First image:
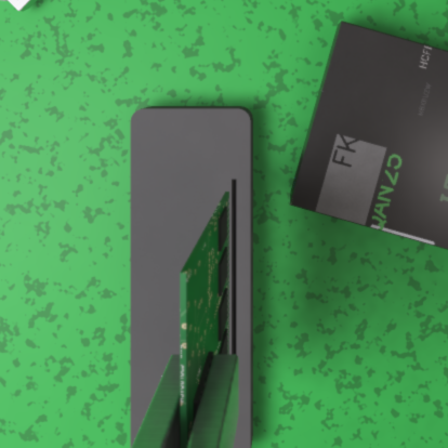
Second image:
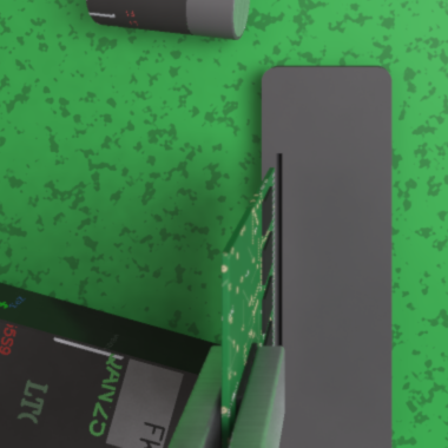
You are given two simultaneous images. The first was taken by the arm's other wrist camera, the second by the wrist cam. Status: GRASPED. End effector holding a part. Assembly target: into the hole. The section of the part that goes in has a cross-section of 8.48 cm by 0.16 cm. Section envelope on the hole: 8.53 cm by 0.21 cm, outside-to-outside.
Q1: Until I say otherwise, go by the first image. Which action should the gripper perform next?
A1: It's lined up and straight, so guide it straight in.
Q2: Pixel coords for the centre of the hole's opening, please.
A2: (234, 284)
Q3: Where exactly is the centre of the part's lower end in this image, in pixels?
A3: (227, 307)
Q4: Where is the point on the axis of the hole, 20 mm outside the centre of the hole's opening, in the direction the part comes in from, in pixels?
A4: (225, 314)
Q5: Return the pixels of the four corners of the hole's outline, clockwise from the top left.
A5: (231, 182), (236, 182), (236, 386), (231, 386)
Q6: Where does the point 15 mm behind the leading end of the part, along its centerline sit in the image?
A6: (219, 333)
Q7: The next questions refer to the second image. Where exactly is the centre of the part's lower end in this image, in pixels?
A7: (272, 293)
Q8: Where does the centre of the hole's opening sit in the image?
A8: (279, 268)
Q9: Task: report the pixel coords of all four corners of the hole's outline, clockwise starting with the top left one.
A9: (276, 157), (282, 157), (282, 379), (276, 379)
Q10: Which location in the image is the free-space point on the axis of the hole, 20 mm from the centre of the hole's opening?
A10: (270, 300)
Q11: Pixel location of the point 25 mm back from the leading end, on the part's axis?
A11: (257, 344)
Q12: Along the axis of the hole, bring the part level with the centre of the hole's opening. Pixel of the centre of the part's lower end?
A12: (279, 268)
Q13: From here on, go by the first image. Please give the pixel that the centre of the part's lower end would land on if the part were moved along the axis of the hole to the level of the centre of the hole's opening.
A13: (234, 284)
